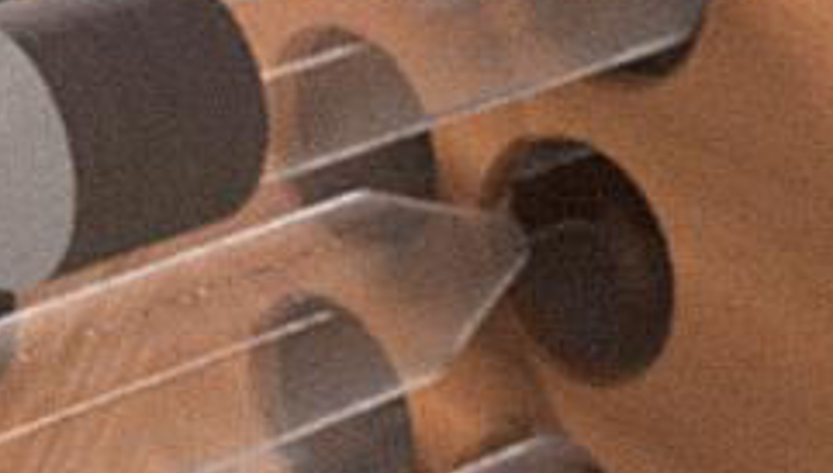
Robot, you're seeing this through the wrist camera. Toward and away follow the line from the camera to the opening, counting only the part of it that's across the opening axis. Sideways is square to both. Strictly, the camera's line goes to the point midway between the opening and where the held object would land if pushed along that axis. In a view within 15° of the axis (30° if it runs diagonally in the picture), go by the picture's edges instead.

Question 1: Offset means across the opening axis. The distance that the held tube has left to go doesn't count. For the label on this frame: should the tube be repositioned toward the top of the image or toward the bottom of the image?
Bottom

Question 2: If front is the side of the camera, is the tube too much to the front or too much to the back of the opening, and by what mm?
Too much to the back, 3.7 mm.

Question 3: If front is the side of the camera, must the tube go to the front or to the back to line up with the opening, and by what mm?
To the front, 3.7 mm.

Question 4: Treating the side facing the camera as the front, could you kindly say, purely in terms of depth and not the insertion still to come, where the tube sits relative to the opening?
Behind it
